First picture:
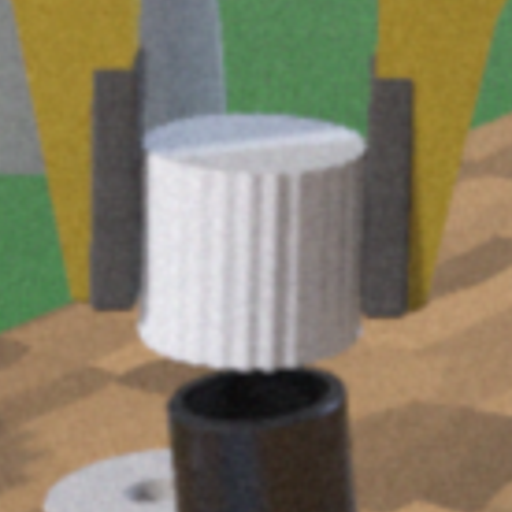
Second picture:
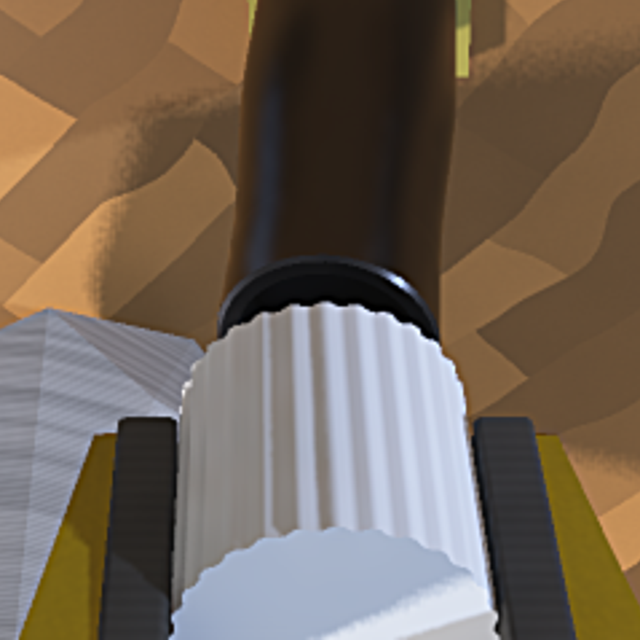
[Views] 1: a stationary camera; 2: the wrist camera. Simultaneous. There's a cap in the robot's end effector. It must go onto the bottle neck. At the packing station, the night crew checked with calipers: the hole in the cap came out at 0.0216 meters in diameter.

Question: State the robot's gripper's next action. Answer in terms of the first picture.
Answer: Swing the cap's back end 6.2° to the left, pivoting on its leading end. Then slide it straight on.
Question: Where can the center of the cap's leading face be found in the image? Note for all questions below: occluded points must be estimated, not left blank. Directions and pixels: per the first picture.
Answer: (250, 331)
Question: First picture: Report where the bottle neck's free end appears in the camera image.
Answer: (256, 393)
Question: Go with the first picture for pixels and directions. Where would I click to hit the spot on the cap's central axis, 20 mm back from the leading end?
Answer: (254, 162)
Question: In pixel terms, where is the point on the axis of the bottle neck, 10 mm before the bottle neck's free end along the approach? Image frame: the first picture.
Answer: (248, 311)
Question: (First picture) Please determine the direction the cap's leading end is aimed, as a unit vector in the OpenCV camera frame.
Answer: [-0.05, 0.97, 0.24]
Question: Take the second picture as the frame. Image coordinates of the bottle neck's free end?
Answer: (327, 343)
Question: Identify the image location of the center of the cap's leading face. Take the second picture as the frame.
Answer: (322, 409)
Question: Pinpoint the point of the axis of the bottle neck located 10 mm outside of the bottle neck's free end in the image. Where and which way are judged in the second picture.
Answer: (320, 429)
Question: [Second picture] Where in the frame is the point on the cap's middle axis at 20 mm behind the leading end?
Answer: (332, 613)
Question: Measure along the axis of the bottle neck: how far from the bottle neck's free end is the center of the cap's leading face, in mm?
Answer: 7.7 mm
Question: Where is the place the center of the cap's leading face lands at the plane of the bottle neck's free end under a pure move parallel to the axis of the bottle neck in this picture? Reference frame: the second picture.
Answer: (327, 344)
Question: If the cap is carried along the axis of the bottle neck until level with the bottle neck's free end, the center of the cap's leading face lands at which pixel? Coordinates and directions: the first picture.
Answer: (256, 394)
